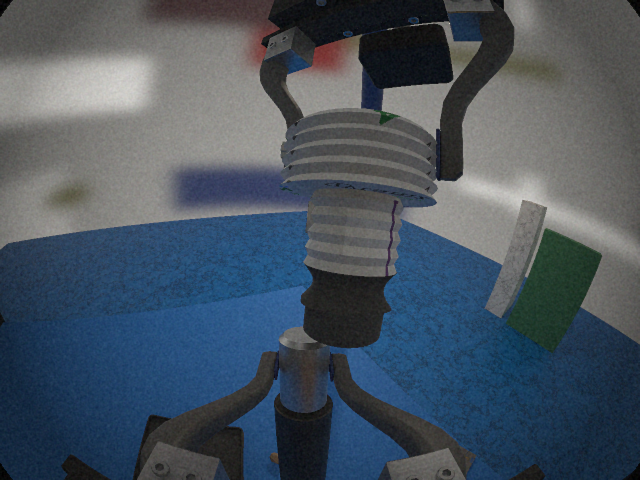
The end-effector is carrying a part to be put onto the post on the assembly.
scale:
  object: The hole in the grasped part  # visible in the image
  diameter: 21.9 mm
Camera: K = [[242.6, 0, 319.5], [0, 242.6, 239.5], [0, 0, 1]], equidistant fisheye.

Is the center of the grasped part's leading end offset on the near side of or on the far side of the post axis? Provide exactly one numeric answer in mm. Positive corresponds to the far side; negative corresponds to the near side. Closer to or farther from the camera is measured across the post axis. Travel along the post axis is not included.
-13.9
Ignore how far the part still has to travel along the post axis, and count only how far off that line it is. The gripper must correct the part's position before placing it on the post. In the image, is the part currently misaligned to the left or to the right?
To the right
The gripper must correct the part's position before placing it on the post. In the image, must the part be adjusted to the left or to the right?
To the left
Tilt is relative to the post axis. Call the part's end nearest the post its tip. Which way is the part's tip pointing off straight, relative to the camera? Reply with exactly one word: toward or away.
away
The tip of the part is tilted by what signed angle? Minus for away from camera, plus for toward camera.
-2°
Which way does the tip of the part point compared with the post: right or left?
Left
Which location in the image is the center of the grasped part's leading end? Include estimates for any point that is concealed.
[341, 330]
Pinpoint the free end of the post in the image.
[304, 334]
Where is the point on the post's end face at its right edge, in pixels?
[325, 335]
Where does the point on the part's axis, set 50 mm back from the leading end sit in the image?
[359, 180]
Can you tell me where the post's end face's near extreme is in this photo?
[302, 343]
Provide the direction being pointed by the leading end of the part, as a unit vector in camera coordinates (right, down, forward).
[-0.10, 0.99, 0.06]
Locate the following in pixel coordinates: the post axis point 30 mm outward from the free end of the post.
[307, 260]
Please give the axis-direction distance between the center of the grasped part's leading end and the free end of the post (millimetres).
8.1 mm
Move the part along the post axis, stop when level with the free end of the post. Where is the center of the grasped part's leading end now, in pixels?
[340, 351]
